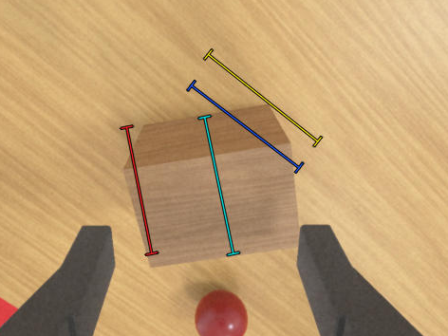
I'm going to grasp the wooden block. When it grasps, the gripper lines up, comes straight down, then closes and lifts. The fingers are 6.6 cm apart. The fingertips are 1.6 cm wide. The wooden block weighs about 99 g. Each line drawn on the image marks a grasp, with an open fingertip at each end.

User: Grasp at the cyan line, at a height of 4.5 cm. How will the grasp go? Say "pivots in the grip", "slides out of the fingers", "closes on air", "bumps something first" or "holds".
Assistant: holds
